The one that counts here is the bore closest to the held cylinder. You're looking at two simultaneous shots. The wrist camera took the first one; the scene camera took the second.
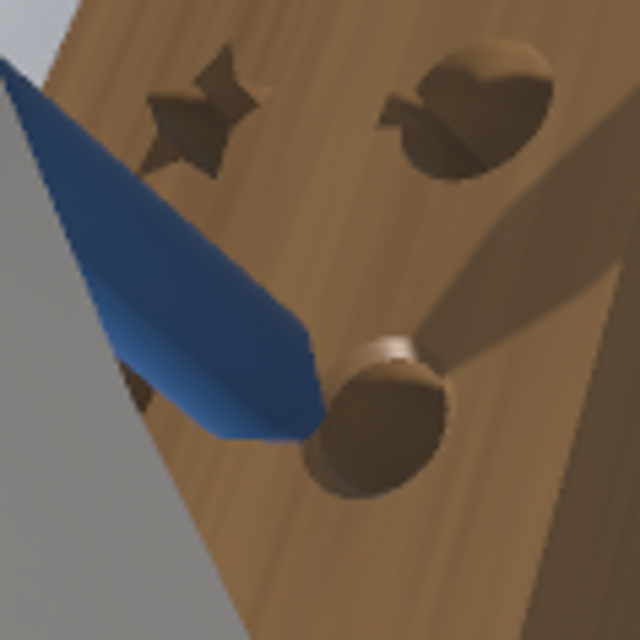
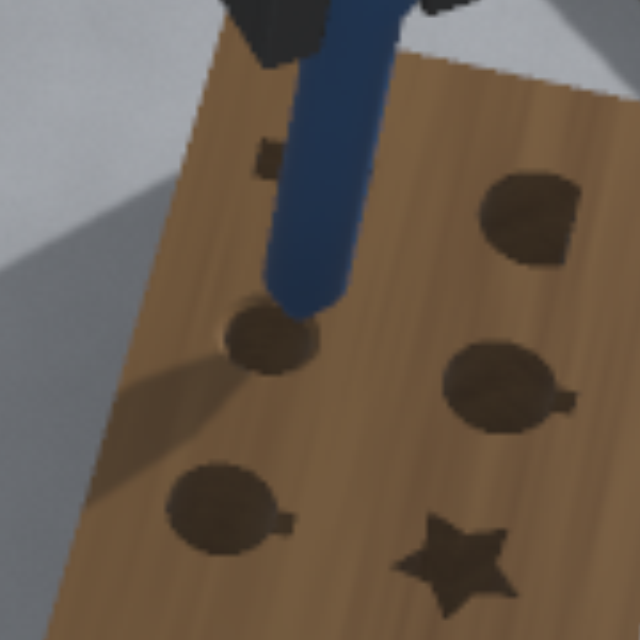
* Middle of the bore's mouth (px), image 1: (374,417)
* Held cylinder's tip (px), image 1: (301,416)
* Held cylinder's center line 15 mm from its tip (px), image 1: (180,312)
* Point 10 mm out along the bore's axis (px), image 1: (295,346)
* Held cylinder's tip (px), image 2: (299,307)
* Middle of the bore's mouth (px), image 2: (268,335)
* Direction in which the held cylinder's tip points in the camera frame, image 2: [0.01, 0.53, 0.85]
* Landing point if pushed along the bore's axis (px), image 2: (296,324)
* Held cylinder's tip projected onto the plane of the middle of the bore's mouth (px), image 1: (332,443)

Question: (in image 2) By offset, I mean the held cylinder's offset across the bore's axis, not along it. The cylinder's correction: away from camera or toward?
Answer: Toward the camera.

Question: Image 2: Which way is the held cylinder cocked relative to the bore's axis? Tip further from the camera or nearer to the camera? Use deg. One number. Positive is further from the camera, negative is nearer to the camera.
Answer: -1
